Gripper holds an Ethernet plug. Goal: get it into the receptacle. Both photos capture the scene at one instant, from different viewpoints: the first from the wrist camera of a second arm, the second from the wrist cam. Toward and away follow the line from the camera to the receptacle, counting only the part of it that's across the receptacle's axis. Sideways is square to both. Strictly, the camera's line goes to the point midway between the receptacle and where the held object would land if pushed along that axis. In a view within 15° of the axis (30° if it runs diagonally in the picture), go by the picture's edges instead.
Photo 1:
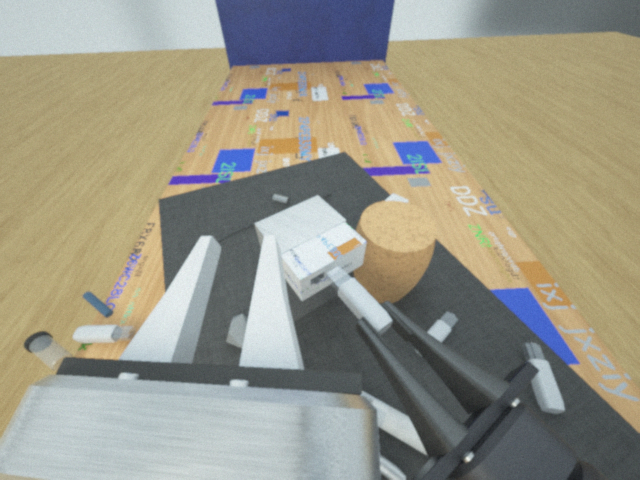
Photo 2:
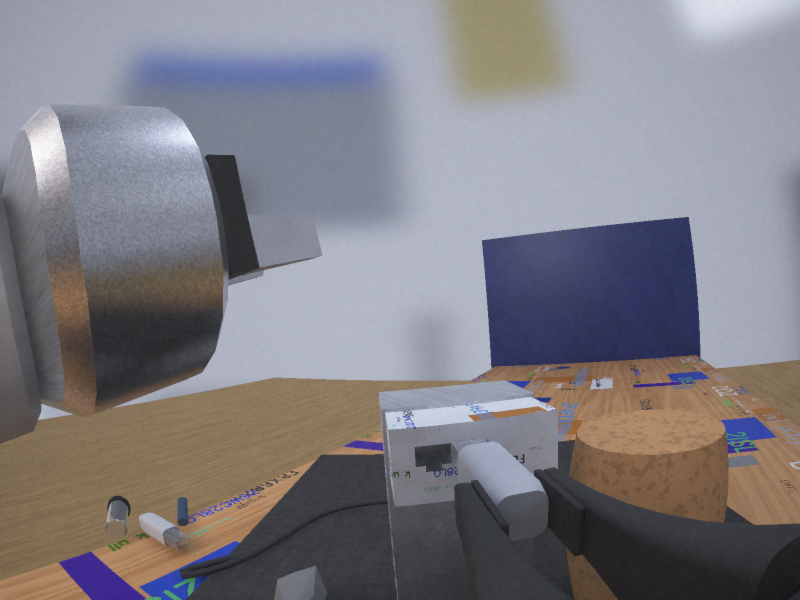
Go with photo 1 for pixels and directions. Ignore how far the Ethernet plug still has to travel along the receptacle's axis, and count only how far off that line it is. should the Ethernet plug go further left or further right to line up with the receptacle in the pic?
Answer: further left
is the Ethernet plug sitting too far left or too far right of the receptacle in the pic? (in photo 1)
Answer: too far right
